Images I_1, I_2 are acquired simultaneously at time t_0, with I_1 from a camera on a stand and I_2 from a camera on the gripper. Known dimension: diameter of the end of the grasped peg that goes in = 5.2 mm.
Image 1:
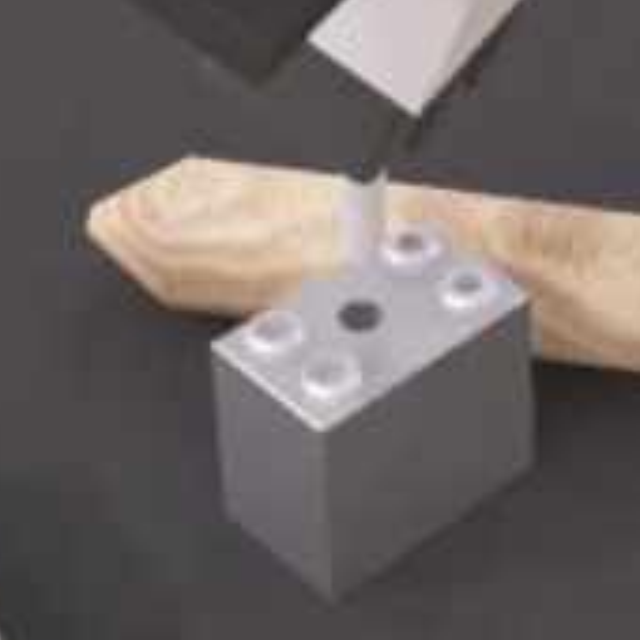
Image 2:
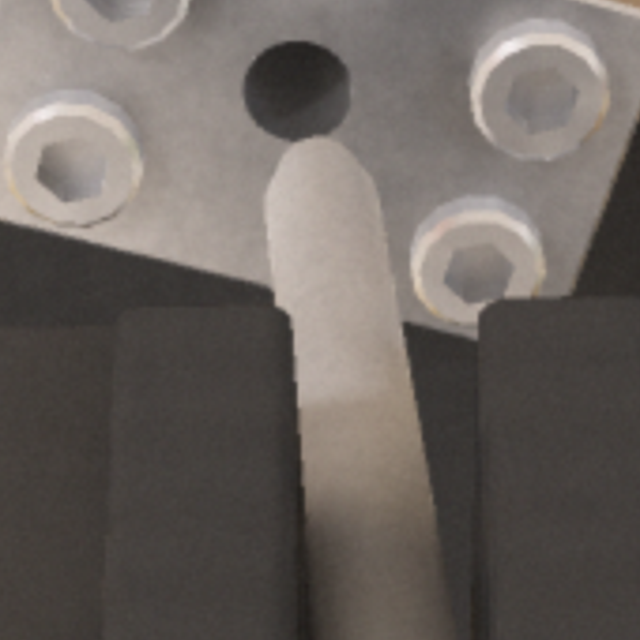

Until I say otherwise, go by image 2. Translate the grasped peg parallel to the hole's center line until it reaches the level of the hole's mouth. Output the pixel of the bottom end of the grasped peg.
[316, 91]
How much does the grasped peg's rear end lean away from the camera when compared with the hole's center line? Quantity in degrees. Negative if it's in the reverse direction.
+1
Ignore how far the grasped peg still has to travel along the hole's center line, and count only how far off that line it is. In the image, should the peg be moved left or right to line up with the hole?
Left
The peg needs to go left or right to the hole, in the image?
Left
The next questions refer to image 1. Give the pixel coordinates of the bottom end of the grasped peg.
[362, 255]
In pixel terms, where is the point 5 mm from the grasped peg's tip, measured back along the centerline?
[362, 221]
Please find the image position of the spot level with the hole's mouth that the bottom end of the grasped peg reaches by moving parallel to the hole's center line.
[364, 311]
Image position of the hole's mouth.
[360, 316]
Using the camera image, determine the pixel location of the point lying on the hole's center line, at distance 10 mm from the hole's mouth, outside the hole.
[357, 251]
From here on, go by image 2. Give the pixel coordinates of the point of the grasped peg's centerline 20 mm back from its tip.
[350, 404]
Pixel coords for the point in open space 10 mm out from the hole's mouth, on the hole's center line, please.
[297, 185]
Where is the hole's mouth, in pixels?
[297, 91]
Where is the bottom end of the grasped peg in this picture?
[317, 172]
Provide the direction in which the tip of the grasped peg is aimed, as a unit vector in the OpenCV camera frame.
[-0.11, -0.60, 0.79]
